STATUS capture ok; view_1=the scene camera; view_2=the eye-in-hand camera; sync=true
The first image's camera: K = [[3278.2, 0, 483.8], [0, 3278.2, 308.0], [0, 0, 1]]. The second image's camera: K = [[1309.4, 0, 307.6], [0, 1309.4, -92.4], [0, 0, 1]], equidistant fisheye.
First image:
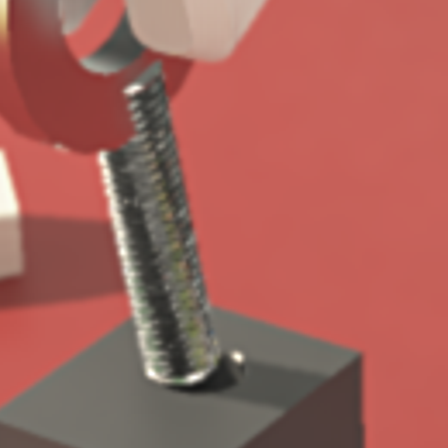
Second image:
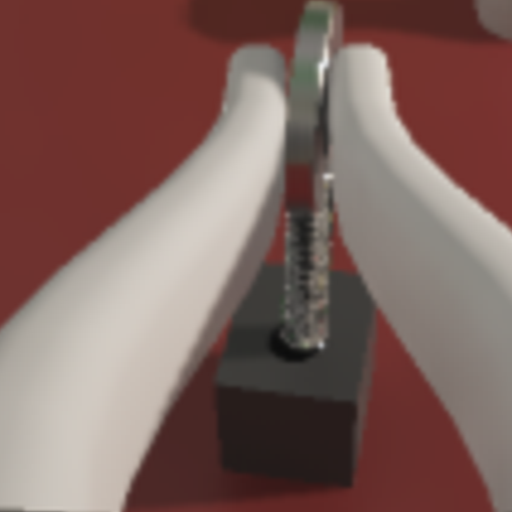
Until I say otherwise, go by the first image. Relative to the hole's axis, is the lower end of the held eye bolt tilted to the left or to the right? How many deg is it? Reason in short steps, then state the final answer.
Lower end at (182, 362)
30 mm back along its center line: (115, 42)
If it were straight, that would be at (163, 9)
The difference has a component of 49.1 px to the left
At about 13.77 px/mm, that's 49.1 / 13.77 = 3.6 mm
Its top leans asin(3.6 / 30) = 7° that way, so its lower end points to the right
=> 7° right
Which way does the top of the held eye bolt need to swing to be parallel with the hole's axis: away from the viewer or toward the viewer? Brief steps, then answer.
If it were straight, the held eye bolt would be seen about 60° from end-on
It's seen about 52° from end-on
Its top leans 60 - 52 = 8° toward the viewer, so its lower end points away from the viewer
=> Away
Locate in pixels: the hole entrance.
(201, 370)
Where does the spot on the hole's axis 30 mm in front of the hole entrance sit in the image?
(184, 18)
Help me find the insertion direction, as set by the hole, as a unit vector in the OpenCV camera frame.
[0.00, 0.87, 0.49]
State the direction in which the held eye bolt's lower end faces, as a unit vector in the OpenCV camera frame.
[0.11, 0.78, 0.61]
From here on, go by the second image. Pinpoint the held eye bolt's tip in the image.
(304, 337)
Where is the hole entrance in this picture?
(293, 342)
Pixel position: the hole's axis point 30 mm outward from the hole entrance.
(291, 184)
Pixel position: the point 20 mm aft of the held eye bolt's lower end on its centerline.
(309, 217)
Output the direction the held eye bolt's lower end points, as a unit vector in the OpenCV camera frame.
[-0.04, 0.93, 0.36]
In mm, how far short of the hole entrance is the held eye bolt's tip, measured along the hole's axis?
0.7 mm
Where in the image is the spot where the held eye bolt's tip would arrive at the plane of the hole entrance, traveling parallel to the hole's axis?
(304, 340)
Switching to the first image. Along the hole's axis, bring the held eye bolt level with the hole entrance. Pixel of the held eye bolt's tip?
(183, 369)
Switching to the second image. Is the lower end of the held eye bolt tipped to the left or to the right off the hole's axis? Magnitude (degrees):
2° left
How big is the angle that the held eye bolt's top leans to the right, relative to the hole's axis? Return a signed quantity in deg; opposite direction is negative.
2
